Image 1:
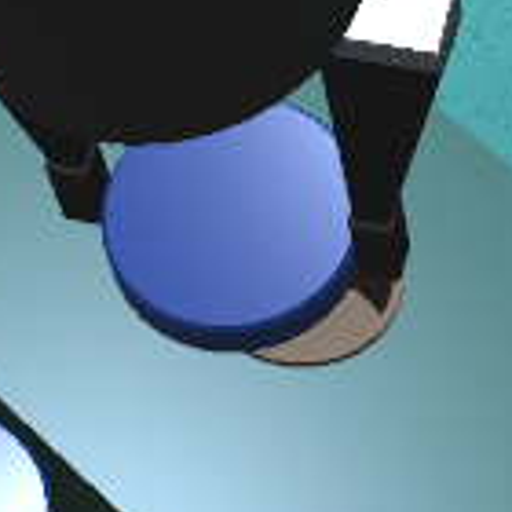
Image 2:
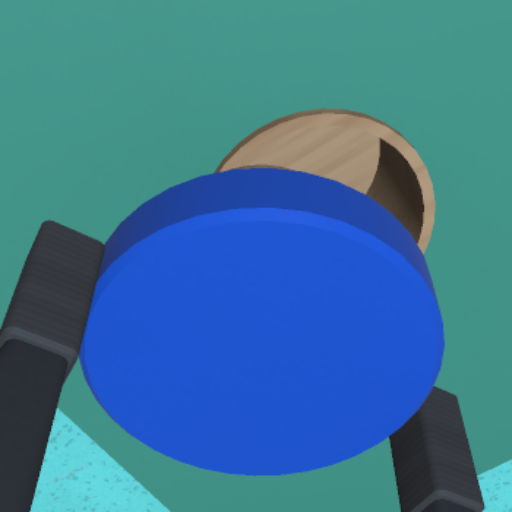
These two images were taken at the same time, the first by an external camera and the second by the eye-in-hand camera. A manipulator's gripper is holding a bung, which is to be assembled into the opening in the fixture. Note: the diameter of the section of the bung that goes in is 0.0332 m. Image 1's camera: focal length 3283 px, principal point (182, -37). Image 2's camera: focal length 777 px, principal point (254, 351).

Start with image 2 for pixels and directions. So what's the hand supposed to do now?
Swing the bung's rear end 9° to the right and 3° toward the viewer, pivoting on its leading end. Shift the bung 9.0 mm to the right and 3.1 mm away from the viewer. Then guide it straight in.

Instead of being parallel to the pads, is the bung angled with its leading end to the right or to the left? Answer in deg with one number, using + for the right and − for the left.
0
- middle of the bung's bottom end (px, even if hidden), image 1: (250, 277)
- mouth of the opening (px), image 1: (301, 274)
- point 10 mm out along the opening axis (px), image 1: (301, 244)
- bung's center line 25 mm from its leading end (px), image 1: (232, 216)
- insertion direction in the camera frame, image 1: [0.03, 0.62, 0.79]
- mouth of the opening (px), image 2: (318, 230)
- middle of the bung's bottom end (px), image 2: (260, 241)
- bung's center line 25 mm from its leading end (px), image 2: (260, 353)
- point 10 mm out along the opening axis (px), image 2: (331, 263)
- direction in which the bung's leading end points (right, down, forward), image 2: [0.01, -0.69, 0.73]
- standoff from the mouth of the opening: 2.4 mm
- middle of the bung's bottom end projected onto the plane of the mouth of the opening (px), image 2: (258, 233)
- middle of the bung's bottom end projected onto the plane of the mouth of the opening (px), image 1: (250, 284)
